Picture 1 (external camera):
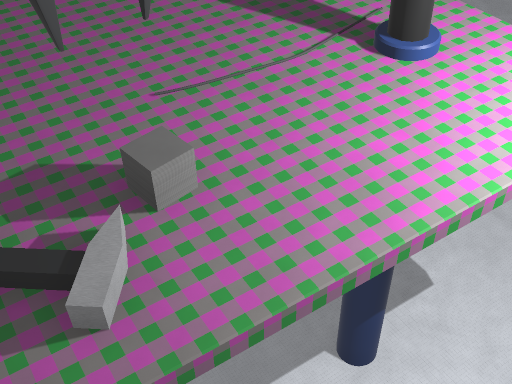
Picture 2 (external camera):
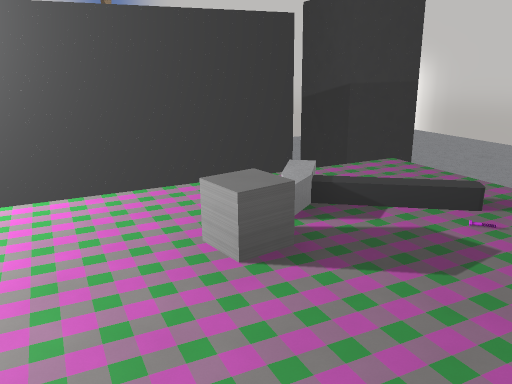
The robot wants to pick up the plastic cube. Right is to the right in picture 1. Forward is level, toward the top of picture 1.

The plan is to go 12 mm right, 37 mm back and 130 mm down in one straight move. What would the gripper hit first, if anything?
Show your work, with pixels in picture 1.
Path of the gripper's tip: (105, 34) to (137, 183)
Height above the table: 183 mm to 53 mm
Nothing is in the way.
Answer: Nothing
